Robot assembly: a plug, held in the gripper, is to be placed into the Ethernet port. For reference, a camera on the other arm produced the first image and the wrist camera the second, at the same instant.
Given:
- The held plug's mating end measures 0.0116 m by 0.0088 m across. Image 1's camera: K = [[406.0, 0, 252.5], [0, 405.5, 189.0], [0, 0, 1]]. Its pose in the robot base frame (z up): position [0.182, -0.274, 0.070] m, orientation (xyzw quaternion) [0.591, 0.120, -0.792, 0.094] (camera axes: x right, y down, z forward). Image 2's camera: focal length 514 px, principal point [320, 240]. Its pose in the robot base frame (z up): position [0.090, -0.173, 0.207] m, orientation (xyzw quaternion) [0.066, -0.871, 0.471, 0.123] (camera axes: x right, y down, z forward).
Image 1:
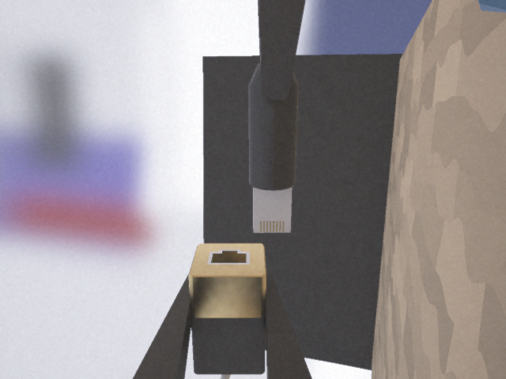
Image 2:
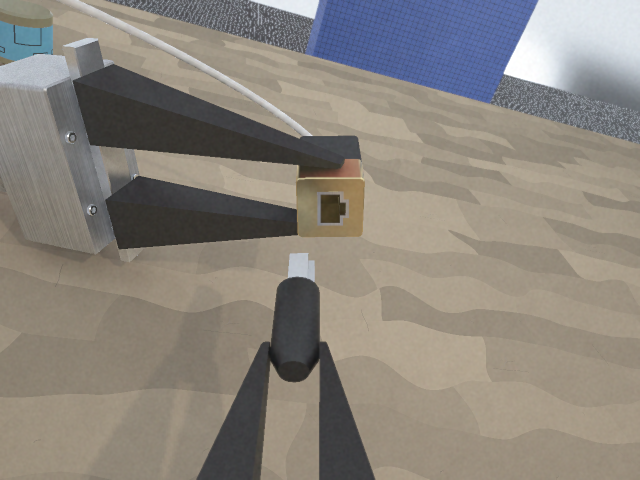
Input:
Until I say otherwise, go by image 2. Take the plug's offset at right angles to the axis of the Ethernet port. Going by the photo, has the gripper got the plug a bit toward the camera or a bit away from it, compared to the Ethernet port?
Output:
A bit away from the camera, 14.7 mm.
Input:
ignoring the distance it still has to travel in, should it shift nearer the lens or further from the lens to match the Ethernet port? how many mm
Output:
nearer the lens, 14.7 mm
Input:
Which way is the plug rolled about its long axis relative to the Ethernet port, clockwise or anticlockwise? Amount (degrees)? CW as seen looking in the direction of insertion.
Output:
0°
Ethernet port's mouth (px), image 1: [229, 258]
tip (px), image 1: [271, 228]
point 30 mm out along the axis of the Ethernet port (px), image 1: [227, 177]
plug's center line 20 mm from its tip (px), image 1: [272, 167]
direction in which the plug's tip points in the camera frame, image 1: [0.00, 0.95, 0.30]
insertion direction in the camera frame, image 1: [0.00, 0.95, 0.30]
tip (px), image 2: [299, 265]
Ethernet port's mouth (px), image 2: [330, 209]
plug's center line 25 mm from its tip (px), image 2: [297, 311]
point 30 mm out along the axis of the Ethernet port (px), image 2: [331, 255]
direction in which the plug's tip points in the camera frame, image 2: [0.00, -0.55, 0.83]
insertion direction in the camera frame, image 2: [0.00, -0.55, 0.83]
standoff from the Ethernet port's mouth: 16.3 mm
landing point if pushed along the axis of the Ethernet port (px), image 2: [301, 241]
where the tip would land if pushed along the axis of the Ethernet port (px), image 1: [270, 274]
